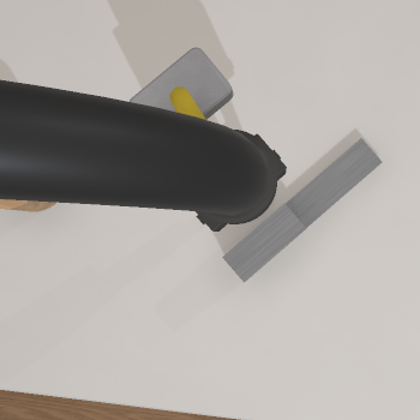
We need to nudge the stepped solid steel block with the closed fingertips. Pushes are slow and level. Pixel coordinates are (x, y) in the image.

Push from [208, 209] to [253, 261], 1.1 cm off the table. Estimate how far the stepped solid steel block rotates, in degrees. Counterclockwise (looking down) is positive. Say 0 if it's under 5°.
19
